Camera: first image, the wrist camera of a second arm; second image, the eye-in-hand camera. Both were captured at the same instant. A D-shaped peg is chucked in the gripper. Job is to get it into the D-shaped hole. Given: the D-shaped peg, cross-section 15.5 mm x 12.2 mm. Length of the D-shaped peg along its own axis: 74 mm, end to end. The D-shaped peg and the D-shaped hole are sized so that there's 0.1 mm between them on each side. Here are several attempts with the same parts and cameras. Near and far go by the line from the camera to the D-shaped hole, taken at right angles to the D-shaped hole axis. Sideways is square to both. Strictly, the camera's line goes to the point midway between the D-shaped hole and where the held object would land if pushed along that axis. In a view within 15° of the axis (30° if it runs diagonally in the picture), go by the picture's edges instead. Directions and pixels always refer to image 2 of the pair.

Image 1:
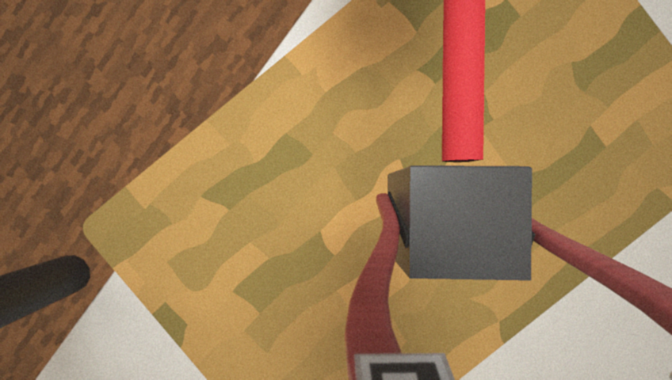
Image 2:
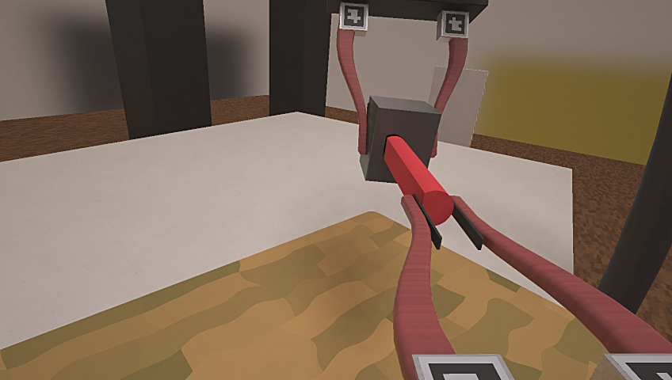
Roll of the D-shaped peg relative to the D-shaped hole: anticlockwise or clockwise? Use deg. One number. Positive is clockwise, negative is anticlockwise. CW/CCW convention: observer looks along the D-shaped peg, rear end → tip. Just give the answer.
-2.0
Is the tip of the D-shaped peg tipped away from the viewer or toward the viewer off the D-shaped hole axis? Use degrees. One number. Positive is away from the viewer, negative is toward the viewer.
0.7
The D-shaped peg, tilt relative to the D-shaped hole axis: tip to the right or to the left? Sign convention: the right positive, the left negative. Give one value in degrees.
-0.8
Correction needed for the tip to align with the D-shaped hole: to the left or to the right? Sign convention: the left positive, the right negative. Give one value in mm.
0
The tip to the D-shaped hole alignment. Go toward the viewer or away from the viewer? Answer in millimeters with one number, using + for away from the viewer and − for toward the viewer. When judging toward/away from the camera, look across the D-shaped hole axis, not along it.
0
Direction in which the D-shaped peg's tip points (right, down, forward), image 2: [-0.02, -0.42, 0.91]

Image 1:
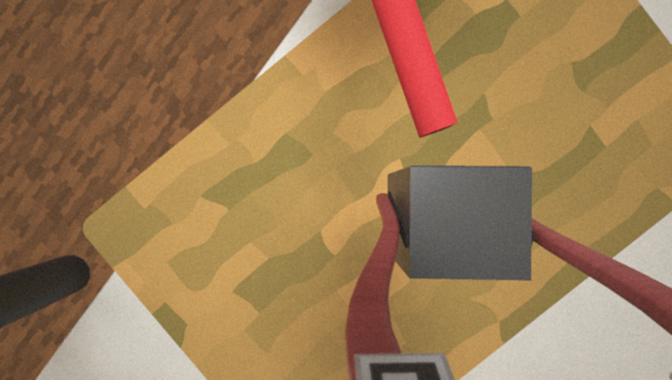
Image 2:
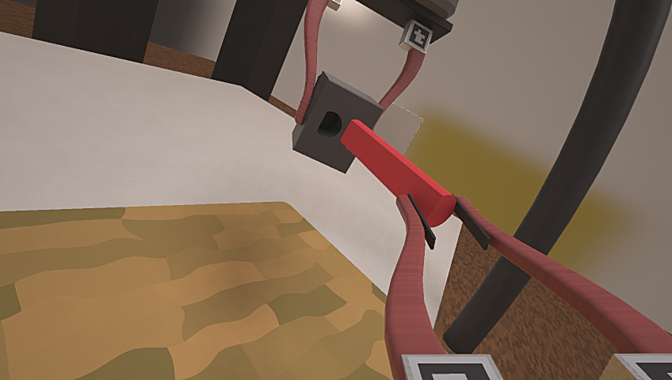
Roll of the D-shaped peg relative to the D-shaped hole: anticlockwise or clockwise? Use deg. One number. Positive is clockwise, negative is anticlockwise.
1.1
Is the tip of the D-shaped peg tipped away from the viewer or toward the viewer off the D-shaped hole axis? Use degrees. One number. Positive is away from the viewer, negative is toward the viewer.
-15.6
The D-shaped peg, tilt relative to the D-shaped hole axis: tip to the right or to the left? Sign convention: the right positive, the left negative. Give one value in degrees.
-12.4
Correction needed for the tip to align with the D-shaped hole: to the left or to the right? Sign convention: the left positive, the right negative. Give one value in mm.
10
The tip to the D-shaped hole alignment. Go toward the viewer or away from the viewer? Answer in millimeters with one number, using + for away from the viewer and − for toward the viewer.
-6
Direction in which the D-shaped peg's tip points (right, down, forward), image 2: [-0.40, -0.54, 0.74]

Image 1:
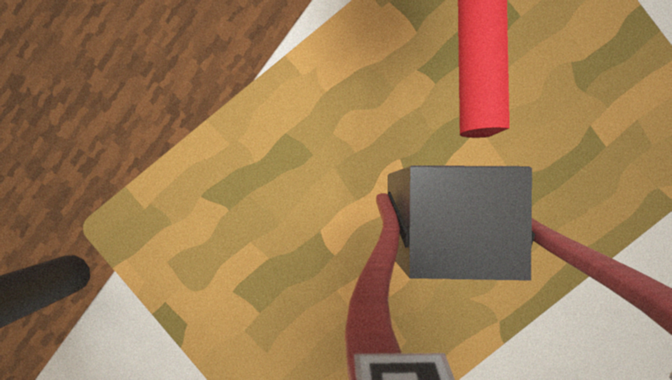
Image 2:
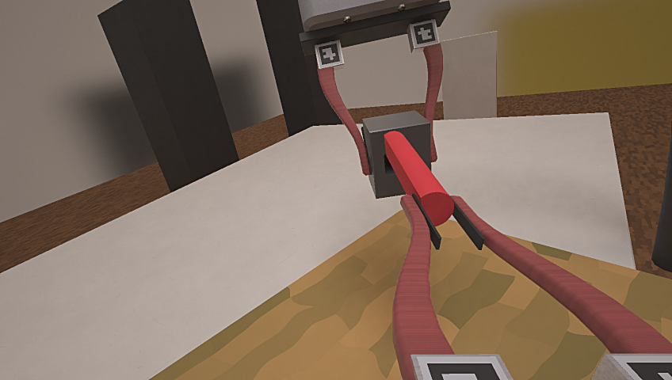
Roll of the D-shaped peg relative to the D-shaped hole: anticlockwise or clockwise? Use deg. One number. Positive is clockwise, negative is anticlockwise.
-2.6
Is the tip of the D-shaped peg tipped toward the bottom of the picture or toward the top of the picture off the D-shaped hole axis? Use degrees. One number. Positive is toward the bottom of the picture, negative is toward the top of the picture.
-2.7
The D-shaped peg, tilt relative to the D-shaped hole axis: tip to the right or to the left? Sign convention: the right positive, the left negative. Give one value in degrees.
-0.6
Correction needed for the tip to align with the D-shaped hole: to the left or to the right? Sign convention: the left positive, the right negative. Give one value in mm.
-3
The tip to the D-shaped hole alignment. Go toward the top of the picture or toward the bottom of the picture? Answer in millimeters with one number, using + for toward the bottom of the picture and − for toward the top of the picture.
16
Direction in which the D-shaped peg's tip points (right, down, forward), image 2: [-0.03, -0.46, 0.89]

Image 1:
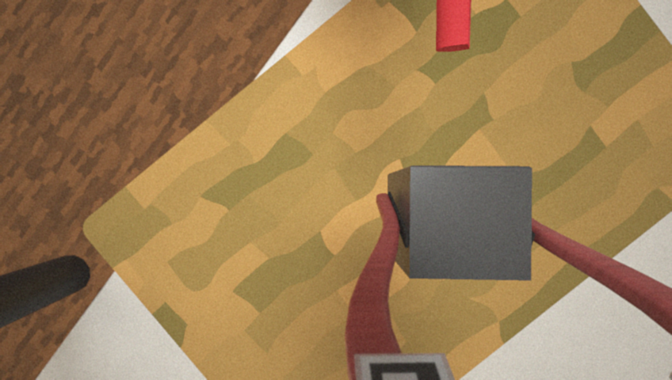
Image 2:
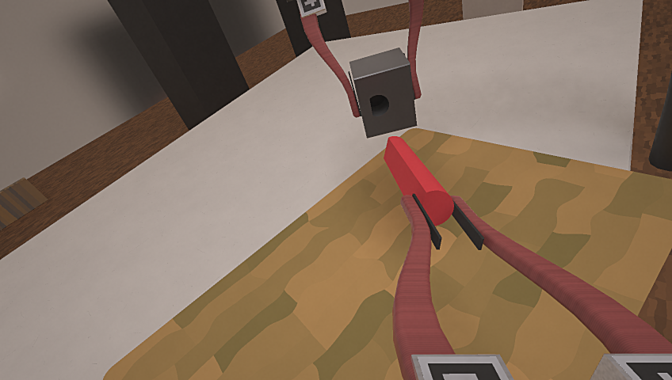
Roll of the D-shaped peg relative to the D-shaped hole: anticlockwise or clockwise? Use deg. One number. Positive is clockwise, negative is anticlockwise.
23.8
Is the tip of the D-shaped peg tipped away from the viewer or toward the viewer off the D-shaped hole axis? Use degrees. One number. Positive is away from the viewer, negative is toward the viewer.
13.0
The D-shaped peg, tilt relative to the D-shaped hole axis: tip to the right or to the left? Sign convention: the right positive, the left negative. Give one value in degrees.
-5.3
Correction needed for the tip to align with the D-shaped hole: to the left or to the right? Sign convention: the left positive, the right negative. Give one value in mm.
0
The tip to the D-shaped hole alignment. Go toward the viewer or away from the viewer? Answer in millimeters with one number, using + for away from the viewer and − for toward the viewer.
-5
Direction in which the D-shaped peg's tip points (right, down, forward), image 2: [-0.02, -0.42, 0.91]

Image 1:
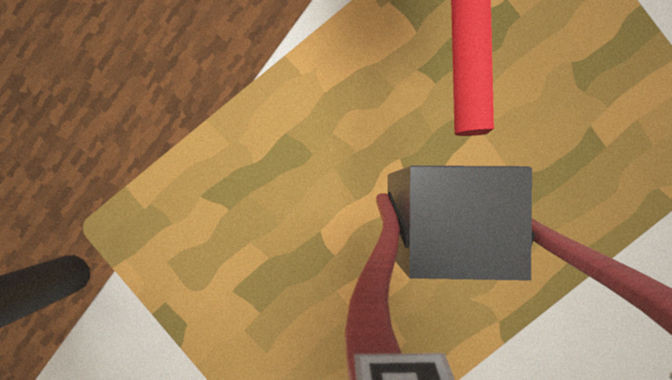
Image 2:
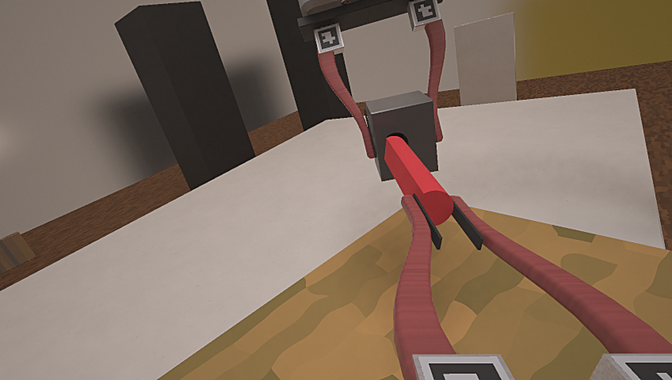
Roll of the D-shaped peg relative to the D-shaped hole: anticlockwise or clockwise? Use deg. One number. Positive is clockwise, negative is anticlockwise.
13.8
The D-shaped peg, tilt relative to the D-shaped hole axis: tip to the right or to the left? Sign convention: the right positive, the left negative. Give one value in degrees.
-2.0
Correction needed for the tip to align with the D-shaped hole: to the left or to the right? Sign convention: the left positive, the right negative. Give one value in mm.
-3
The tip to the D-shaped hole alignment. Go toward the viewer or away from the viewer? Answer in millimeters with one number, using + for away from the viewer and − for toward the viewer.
4
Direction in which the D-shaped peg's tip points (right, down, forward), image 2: [-0.02, -0.42, 0.91]
